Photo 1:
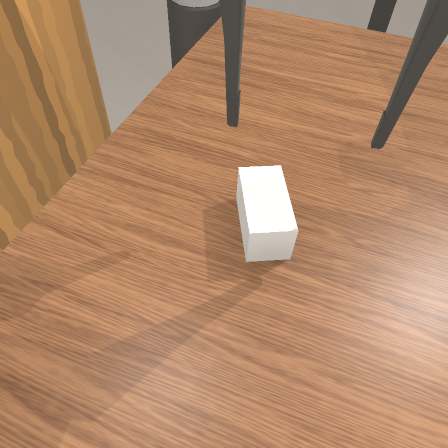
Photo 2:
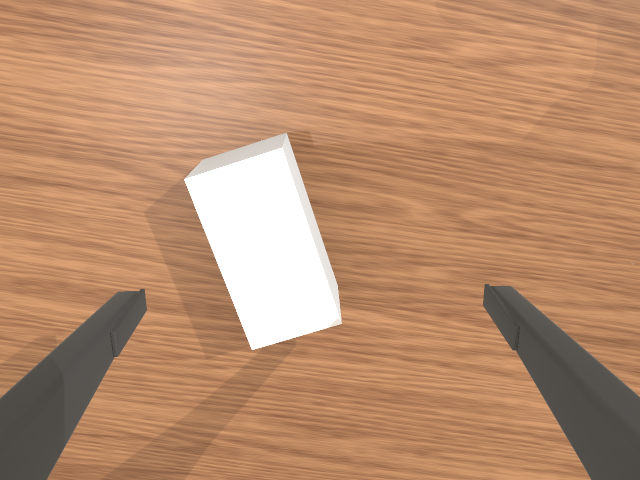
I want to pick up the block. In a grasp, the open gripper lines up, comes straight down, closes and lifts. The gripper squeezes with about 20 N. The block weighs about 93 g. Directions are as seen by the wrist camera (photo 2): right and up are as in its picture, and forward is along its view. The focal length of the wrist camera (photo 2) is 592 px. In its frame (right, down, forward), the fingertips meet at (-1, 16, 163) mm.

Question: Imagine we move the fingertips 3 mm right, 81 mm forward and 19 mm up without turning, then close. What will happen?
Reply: It's held firmly, and lifts cleanly.
